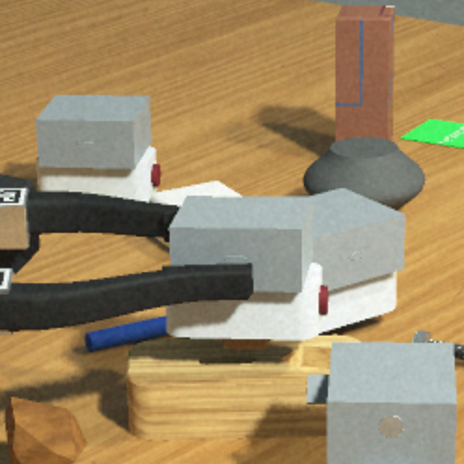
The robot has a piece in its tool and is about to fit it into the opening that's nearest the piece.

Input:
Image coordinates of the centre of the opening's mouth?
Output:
(227, 360)
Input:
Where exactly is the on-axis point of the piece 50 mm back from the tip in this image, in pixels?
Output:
(242, 213)
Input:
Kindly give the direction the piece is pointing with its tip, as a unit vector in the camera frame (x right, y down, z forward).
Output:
[0.05, 0.93, 0.36]
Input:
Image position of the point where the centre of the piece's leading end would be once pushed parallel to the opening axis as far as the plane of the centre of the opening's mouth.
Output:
(245, 360)
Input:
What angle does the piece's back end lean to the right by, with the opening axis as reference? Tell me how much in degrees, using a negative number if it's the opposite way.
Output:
0
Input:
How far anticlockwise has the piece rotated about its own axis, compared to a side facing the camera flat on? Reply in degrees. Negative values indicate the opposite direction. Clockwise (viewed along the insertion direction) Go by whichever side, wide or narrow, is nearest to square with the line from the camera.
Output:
-8
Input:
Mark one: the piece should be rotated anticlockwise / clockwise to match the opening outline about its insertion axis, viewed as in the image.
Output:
anticlockwise
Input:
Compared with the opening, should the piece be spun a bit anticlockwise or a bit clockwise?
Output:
anticlockwise
